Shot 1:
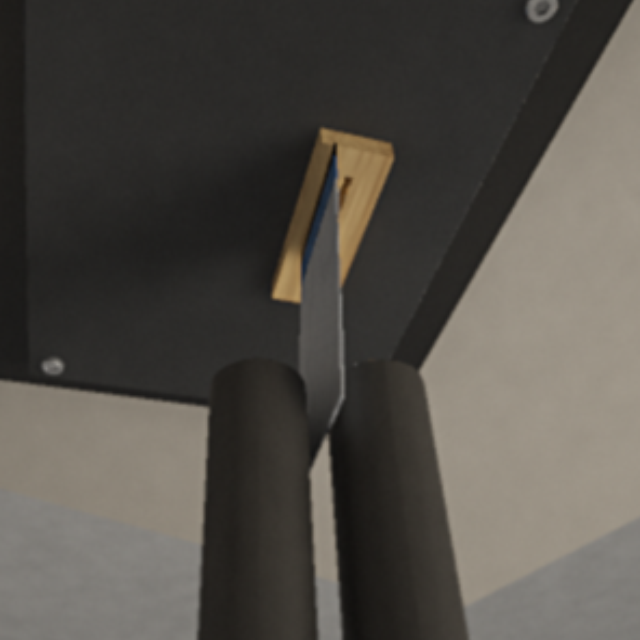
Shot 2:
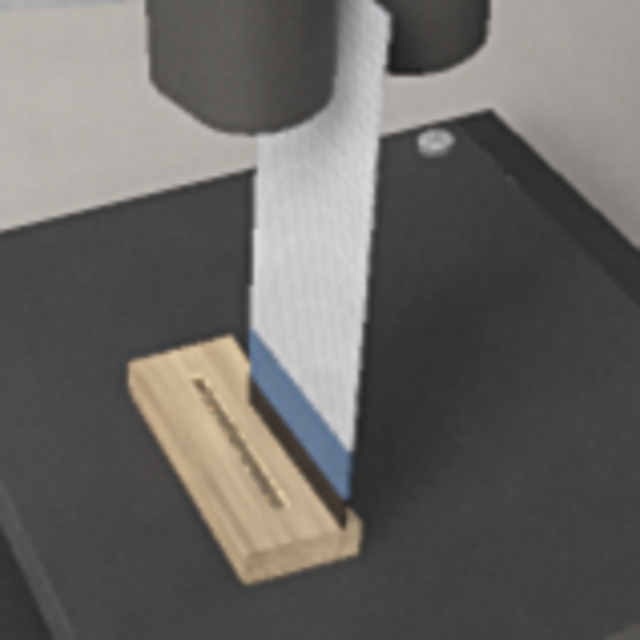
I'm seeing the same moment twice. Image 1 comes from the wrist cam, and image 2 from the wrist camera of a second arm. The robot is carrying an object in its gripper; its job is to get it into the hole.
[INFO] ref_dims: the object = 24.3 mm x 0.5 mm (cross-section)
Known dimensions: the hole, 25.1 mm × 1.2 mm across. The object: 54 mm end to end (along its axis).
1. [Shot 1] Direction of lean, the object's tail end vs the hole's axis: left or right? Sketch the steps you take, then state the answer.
Tip at [317, 201]
50 mm back along its center line: [318, 426]
If it were straight, that would be at [335, 427]
The difference has a component of 16.6 px left
At about 7.29 px/mm, that's 16.6 / 7.29 = 2.3 mm
Its tail end leans asin(2.3 / 50) = 3° that way, so its tip points right
Final answer: left
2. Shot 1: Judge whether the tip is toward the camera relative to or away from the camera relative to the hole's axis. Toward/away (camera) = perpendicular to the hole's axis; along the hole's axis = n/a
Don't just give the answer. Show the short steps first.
Shot 1: tip at [317, 201], hole at [328, 233]
Shot 2: tip at [294, 463], hole at [237, 438]
Let g be the gap along the axis, d the offset away from shot 1's camera, and s the offset to the right in shot 1
s ≈ -1.4 mm
In shot 1 it looks -5.8 mm out along the axis: 0.64 g + 0.77 d + 0.01 s = -5.8
In shot 2 it looks 6.0 mm across the axis (right is positive): -0.65 d - 0.76 s = 6.0
Solving: g = 0.1 mm, d = -7.6 mm
Final answer: toward
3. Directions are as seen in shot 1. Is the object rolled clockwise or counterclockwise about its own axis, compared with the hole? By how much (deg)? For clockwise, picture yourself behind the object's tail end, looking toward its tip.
2 degrees counterclockwise
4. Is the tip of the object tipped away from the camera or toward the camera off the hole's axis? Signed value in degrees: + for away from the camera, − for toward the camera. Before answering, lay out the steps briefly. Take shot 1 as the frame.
If it were straight, the object would be seen about 37° from end-on
It's seen about 37° from end-on
Its tail end leans 37 - 37 = 0°
Final answer: 0
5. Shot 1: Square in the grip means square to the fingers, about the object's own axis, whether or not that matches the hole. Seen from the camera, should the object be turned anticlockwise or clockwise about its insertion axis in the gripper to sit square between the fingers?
Anticlockwise
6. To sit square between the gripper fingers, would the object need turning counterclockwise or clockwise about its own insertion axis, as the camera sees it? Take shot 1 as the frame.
Counterclockwise
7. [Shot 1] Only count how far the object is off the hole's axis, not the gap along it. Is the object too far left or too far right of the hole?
left
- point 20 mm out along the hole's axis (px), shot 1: [334, 310]
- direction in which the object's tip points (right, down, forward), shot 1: [0.01, -0.78, 0.63]
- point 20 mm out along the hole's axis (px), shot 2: [234, 281]
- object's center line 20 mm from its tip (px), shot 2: [304, 301]
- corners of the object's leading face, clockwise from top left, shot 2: [249, 404], [253, 403], [344, 526], [339, 527]
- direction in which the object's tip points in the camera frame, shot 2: [0.06, 0.72, 0.69]
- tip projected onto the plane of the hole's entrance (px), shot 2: [294, 464]
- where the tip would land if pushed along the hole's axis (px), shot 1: [317, 200]
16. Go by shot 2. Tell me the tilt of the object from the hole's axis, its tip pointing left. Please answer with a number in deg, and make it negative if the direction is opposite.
2
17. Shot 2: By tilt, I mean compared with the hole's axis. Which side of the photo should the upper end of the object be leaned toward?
The left.
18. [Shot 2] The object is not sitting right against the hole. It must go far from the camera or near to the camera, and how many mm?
Far from the camera, by 4.8 mm.
